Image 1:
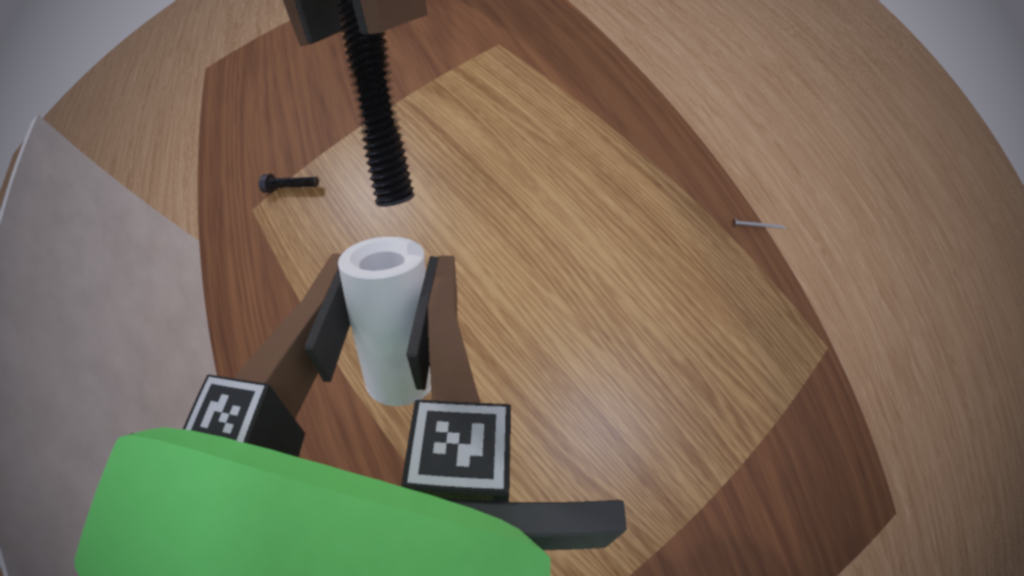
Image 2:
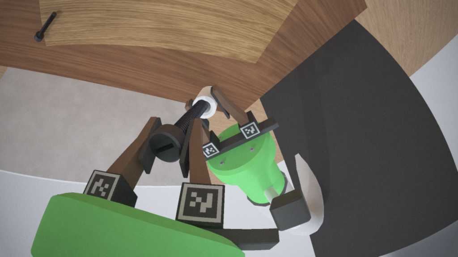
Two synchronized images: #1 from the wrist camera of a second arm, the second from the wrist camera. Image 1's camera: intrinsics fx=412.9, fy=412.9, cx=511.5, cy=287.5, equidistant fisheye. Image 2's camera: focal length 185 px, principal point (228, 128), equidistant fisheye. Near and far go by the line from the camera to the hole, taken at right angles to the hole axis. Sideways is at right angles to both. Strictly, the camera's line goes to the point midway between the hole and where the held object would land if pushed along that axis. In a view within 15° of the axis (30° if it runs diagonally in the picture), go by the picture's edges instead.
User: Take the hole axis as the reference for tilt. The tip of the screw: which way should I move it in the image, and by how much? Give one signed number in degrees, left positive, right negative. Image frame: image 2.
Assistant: 8°
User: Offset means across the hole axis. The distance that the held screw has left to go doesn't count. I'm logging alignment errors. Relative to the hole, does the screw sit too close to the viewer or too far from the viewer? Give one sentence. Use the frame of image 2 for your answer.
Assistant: It sits too close to the viewer.
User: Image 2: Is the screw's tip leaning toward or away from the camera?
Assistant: It's leaning toward the camera.
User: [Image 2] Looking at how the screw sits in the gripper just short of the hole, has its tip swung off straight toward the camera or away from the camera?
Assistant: Its tip has swung 6° toward the camera.
